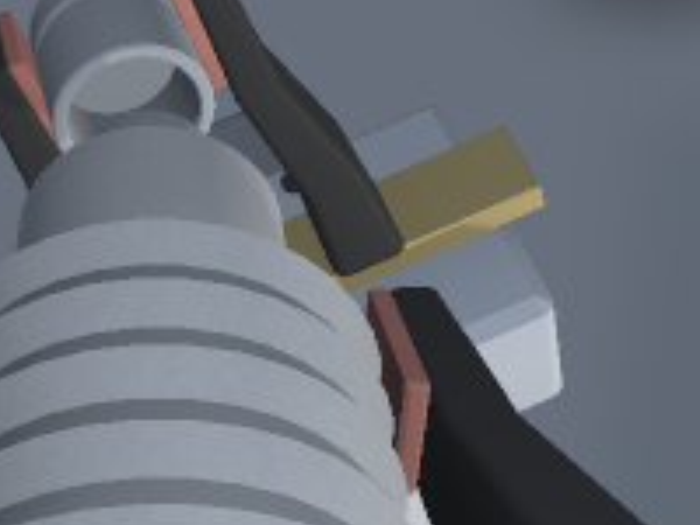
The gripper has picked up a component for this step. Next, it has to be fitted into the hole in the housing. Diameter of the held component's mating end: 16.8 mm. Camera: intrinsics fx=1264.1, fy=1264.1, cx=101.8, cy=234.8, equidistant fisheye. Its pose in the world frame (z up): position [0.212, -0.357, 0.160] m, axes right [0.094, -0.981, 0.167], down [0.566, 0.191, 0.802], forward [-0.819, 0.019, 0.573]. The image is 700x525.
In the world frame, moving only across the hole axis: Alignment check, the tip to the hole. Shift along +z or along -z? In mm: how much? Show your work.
Move right ≈ 0.3 mm, along [-0.05, -0.99, -0.13]
Move to the far side ≈ 0.3 mm, along [-0.11, -0.13, 0.99]
z: 0.3 × -0.13 + 0.3 × 0.99 = 0.3 mm
Final answer: 0.3 mm +z
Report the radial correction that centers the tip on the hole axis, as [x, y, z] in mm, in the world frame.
[0.0, -0.3, 0.2]
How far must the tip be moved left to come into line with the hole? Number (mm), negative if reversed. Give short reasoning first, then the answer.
Tip at (149, 167), hole at (134, 116)
Gap along the axis ≈ 10.9 mm
Pushed straight in, it lands at (131, 116)
Its miss has a component of 2.5 px left
Scale that way ≈ 7.95 px/mm
Offset = 2.5 / 7.95 = 0.3 mm
Final answer: -0.3
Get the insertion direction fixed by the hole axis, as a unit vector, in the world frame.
[-0.99, 0.06, -0.10]
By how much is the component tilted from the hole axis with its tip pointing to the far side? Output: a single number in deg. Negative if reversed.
5
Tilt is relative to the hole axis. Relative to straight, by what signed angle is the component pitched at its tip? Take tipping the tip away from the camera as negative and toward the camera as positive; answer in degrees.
-5°
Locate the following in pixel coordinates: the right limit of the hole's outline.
(198, 95)
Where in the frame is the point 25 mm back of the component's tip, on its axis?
(151, 304)
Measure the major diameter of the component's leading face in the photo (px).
134
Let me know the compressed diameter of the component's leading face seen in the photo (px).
110
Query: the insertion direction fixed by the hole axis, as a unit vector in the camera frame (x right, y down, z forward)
[-0.17, -0.63, 0.76]
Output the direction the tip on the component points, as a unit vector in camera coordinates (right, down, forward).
[0.02, -0.61, 0.79]
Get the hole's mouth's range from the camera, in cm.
15.9 cm
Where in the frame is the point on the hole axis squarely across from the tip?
(152, 168)
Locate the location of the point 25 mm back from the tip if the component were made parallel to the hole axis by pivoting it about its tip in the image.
(197, 309)
